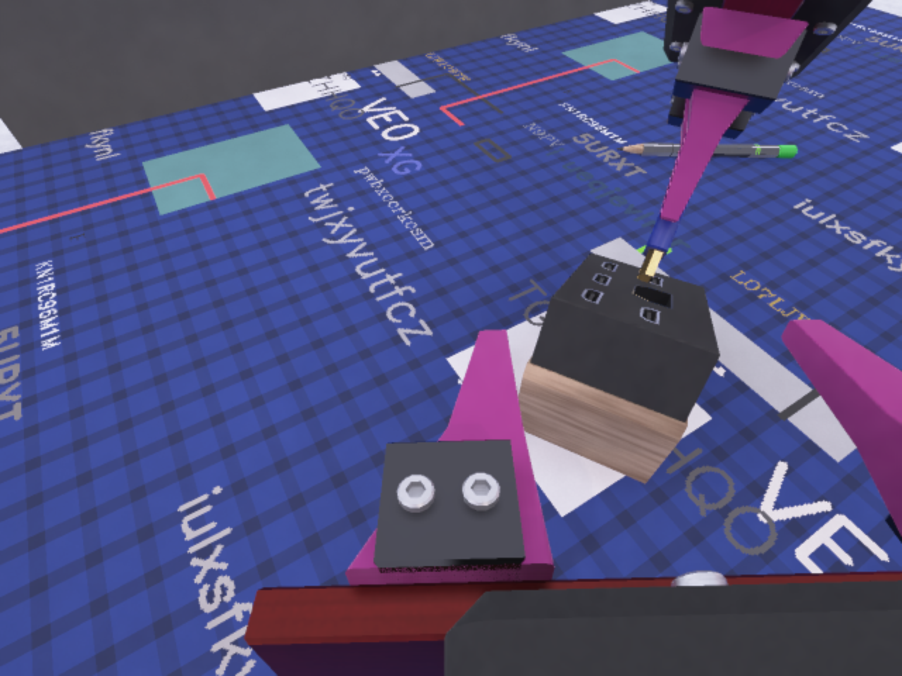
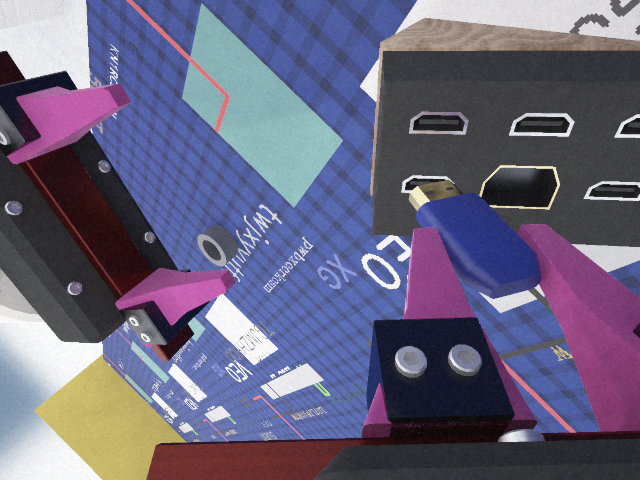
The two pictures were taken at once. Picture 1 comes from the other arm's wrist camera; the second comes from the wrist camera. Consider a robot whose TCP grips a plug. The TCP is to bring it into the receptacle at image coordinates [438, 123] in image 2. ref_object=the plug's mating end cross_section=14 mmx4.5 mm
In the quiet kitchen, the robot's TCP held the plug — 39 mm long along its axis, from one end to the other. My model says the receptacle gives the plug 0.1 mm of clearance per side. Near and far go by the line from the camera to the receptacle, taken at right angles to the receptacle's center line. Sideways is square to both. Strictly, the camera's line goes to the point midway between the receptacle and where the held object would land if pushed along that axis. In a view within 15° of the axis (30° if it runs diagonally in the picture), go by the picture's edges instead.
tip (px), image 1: (644, 278)
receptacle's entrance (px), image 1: (591, 295)
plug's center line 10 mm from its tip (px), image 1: (655, 251)
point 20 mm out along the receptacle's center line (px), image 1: (610, 243)
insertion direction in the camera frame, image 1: [-0.21, 0.88, 0.43]
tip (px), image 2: (431, 188)
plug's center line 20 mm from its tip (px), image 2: (468, 232)
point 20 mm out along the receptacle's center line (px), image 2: (448, 158)
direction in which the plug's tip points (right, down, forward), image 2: [-0.27, -0.64, 0.72]
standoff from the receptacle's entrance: 12.1 mm
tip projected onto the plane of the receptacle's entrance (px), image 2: (427, 167)
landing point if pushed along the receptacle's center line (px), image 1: (631, 309)
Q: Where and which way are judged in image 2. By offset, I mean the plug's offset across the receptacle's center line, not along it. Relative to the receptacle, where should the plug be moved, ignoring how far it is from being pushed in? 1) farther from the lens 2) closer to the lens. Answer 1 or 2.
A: 2
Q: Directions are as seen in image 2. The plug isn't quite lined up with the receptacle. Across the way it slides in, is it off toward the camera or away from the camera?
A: away
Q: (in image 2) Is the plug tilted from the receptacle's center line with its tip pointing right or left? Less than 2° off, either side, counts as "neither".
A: left
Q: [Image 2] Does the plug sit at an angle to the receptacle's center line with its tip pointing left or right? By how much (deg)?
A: left, 20.2°
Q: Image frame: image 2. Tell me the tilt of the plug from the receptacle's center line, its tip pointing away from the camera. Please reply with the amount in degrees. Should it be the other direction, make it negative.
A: -8.7
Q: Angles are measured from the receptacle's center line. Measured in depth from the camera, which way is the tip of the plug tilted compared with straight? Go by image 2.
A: Toward the camera
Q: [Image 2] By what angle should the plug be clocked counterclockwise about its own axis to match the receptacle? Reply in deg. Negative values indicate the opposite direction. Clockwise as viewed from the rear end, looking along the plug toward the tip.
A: 0.0
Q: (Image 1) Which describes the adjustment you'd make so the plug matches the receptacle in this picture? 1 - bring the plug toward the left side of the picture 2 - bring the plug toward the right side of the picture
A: 1
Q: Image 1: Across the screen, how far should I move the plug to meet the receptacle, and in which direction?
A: 14.7 mm to the left
